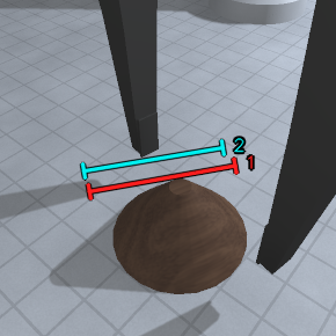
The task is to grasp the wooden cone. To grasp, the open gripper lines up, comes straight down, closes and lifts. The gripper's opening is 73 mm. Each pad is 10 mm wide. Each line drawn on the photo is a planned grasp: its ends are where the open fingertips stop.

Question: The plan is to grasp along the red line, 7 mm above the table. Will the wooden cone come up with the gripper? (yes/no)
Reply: no
